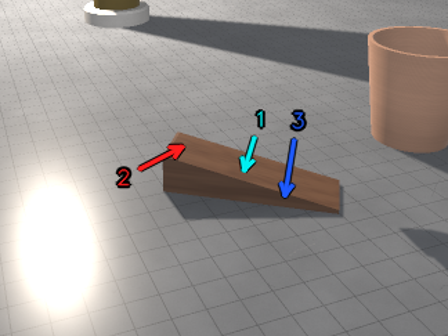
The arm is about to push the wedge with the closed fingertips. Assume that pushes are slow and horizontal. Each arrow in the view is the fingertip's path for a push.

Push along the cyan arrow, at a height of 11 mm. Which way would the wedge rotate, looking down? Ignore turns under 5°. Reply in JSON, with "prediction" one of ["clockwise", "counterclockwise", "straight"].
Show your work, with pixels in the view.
The push goes from [254, 137] to [244, 169].
In the view, it goes mostly down.
The center of mass is at [230, 173].
The push's line passes right of the center of mass.
Pushing down, right of the center of mass, turns it clockwise.
Answer: {"prediction": "clockwise"}
